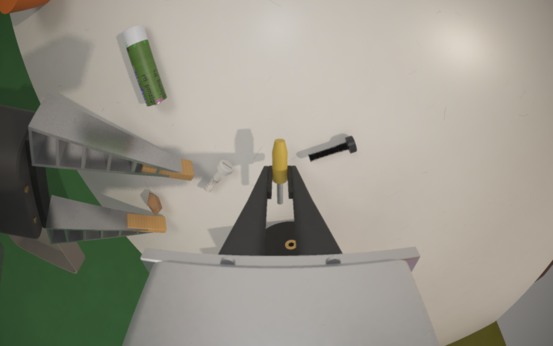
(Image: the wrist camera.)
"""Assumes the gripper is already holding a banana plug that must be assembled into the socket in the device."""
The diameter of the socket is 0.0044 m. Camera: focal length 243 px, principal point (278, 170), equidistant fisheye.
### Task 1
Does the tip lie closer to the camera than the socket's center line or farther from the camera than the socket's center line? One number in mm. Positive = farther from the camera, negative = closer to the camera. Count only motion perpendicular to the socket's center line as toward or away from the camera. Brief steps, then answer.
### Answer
Tip at (280, 203), socket at (291, 244)
Gap along the axis ≈ 40.8 mm
Pushed straight in, it lands at (287, 242)
Its miss has a component of 2.4 px farther from the camera
Scale that way ≈ 1.01 px/mm
Offset = 2.4 / 1.01 = 2.4 mm
Final answer: 2.4

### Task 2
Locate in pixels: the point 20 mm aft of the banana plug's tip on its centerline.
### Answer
(279, 177)

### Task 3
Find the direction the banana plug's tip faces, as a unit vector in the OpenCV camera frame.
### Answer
[0.01, 0.86, 0.50]

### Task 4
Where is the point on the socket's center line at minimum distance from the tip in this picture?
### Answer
(284, 204)
